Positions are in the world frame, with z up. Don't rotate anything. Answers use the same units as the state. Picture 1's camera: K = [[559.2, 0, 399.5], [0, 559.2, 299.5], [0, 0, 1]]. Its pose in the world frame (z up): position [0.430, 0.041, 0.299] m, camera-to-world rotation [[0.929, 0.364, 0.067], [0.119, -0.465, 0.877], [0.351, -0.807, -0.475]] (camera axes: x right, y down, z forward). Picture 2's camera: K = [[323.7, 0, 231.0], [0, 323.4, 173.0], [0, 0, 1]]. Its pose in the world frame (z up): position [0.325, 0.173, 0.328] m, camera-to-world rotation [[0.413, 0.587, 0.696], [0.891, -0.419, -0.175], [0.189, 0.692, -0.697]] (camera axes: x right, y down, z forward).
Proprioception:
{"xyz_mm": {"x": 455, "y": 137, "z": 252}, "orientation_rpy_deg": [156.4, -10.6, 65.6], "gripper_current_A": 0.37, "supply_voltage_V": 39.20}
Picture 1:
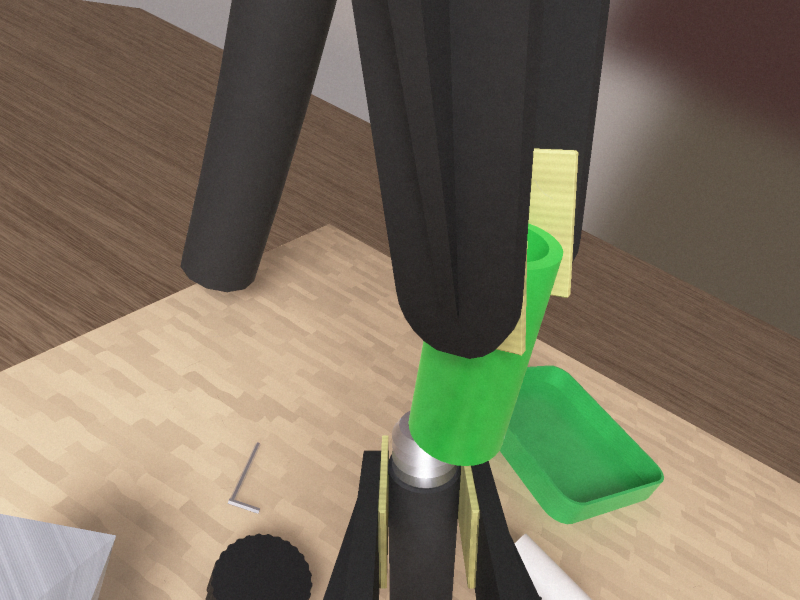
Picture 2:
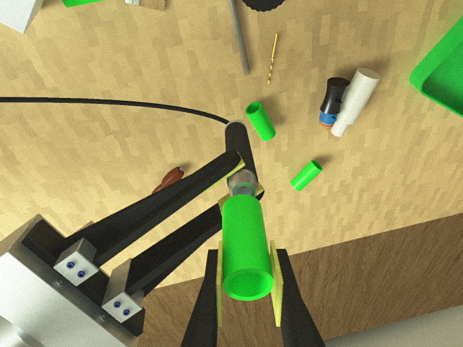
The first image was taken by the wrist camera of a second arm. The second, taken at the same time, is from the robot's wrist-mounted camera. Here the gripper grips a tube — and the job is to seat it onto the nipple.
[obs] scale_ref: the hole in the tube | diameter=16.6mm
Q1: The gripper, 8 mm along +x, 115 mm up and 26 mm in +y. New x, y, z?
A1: {"x": 463, "y": 163, "z": 367}
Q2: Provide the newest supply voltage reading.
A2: 39.20 V
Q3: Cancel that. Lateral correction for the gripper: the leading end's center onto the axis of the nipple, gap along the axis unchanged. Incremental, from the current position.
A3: {"x": -7, "y": 5, "z": -3}
